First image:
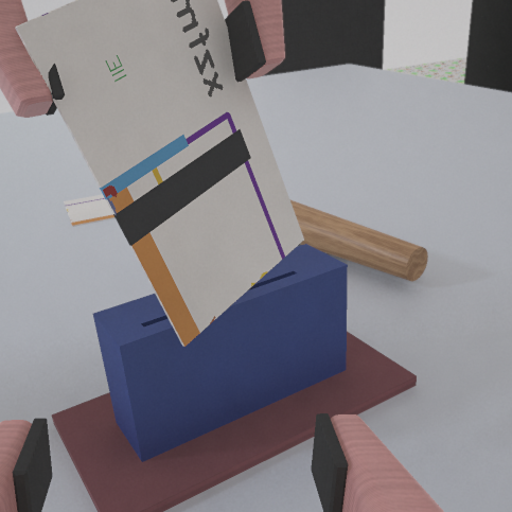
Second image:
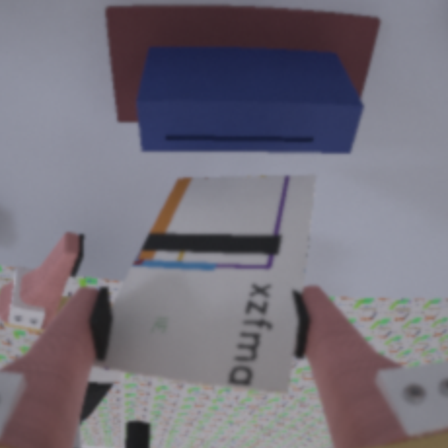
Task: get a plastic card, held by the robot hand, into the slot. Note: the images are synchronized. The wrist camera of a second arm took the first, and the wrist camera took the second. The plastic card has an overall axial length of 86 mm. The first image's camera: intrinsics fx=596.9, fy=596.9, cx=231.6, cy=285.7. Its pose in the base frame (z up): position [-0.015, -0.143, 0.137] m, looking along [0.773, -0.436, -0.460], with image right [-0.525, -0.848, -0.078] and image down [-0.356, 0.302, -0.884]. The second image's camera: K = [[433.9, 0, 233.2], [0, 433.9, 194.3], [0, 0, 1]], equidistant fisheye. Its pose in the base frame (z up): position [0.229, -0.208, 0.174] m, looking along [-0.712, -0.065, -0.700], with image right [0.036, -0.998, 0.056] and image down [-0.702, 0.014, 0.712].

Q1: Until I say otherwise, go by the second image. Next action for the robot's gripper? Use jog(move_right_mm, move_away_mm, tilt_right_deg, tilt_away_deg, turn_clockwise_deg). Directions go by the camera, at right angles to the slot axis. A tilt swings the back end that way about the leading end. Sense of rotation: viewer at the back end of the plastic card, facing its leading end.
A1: jog(0.1, -12.7, 14, 9, 14)

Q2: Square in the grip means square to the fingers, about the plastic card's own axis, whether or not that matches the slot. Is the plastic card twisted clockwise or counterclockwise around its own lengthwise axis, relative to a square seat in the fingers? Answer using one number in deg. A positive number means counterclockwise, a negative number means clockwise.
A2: 13

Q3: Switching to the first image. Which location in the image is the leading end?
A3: [248, 289]

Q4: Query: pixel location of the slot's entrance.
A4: [223, 297]

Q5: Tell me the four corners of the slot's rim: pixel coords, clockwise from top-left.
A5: [141, 323], [293, 271], [297, 273], [144, 327]

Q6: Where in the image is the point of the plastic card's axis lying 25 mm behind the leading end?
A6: [216, 215]

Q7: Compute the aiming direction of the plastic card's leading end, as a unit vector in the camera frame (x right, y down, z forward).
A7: [0.36, 0.81, 0.47]

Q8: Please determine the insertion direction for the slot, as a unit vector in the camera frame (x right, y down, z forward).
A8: [0.08, 0.88, 0.46]

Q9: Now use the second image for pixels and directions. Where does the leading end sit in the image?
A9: [244, 176]

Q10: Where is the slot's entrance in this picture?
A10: [240, 138]

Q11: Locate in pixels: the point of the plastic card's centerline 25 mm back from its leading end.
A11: [230, 219]

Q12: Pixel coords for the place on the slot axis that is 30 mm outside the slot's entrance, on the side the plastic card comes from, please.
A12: [246, 196]

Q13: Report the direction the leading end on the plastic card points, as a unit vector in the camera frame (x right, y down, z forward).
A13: [0.21, -0.60, 0.77]

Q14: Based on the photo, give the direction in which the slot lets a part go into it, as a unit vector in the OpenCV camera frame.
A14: [-0.06, -0.71, 0.70]

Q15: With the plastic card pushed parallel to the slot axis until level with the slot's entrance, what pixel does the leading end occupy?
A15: [243, 163]

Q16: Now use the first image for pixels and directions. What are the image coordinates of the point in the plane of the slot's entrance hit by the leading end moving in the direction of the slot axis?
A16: [249, 311]

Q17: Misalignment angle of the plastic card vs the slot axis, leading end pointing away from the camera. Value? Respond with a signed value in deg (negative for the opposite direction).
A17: 2

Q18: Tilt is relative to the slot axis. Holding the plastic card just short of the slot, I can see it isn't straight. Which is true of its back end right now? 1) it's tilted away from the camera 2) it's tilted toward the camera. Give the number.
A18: 2
